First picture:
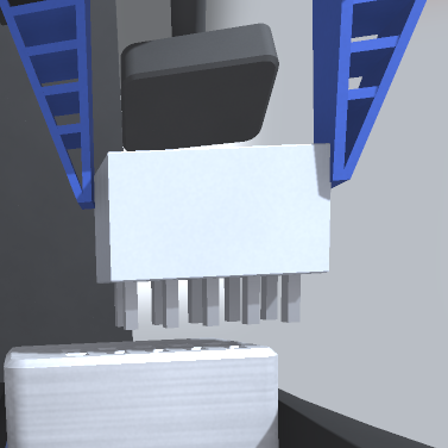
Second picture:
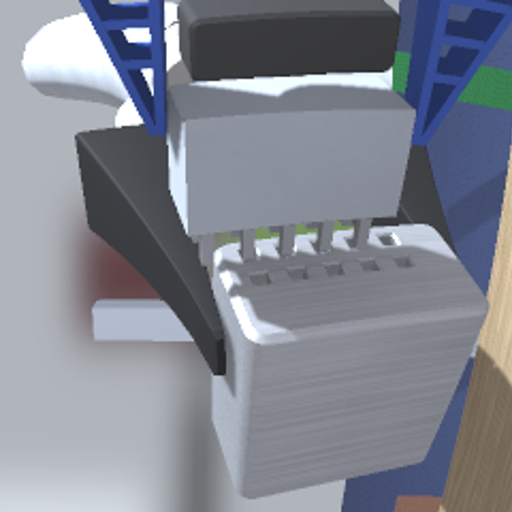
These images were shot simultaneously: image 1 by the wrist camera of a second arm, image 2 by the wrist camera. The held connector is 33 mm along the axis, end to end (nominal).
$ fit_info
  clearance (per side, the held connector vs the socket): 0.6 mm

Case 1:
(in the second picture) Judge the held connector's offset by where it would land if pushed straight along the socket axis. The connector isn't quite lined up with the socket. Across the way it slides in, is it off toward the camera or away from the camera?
toward
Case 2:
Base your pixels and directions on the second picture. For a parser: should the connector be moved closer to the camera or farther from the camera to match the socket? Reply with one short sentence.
It should be moved farther from the camera.
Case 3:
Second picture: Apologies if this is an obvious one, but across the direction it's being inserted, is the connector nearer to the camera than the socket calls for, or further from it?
nearer
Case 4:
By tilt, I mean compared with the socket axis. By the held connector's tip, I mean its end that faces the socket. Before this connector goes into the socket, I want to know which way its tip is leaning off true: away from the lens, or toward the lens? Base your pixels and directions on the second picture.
Toward the lens
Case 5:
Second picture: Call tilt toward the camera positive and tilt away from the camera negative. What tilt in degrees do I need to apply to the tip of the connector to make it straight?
-2°
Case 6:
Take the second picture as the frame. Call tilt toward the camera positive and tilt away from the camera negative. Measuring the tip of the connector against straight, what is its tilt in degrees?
+2°
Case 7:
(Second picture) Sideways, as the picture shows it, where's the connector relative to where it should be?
Too far left
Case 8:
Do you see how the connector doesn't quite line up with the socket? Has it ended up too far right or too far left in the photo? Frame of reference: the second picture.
It's ended up too far left.
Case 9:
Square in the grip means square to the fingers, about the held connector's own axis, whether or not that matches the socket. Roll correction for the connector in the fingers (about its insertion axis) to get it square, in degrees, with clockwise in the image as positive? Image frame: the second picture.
13°
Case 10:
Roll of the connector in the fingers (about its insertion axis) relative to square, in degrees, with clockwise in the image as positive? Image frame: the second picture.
-13°
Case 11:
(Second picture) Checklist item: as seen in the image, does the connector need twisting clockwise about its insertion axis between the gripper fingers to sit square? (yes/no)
Yes
